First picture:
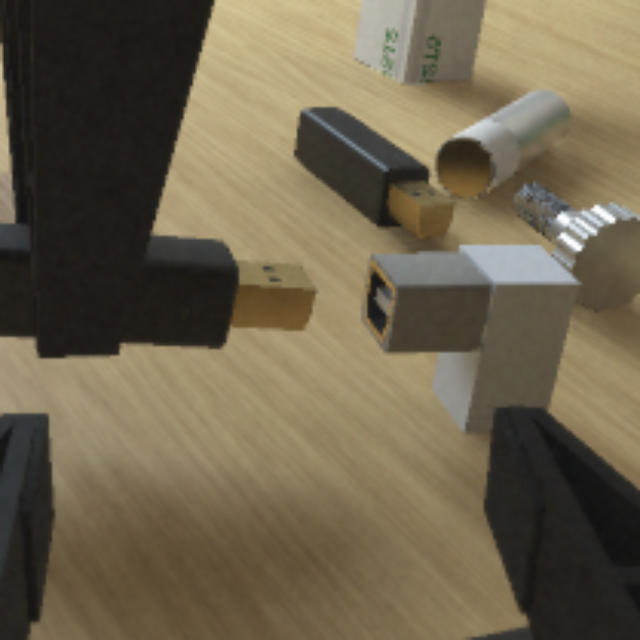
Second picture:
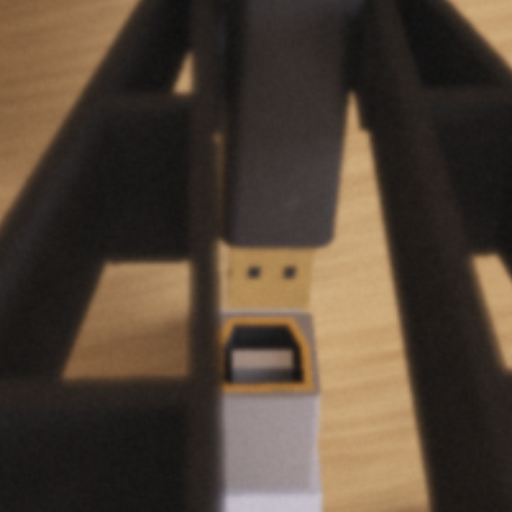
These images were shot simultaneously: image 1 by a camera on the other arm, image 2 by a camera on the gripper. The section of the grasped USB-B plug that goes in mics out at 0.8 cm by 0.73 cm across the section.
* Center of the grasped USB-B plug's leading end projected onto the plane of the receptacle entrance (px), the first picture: (379,298)
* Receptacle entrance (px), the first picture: (378,303)
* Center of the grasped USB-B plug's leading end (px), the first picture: (304,299)
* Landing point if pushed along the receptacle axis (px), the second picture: (264,358)

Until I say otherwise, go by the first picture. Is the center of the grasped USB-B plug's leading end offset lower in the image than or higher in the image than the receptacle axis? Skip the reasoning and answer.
Higher

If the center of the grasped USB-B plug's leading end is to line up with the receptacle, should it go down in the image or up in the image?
Down
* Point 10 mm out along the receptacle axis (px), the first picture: (313,304)

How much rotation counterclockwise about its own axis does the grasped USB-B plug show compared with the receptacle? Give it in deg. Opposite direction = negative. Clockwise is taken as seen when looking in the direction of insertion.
0

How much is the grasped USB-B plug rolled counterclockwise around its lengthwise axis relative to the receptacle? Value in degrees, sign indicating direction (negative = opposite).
0
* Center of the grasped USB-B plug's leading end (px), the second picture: (266,280)
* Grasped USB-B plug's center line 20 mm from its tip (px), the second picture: (278,139)
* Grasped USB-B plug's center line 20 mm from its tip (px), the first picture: (170,290)
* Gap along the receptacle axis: 11.4 mm
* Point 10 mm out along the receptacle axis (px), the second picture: (265,285)
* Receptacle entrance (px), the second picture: (262,353)

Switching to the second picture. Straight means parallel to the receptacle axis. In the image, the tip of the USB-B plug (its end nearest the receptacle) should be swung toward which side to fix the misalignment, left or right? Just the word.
right

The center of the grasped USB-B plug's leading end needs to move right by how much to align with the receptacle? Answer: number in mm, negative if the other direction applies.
-0.2
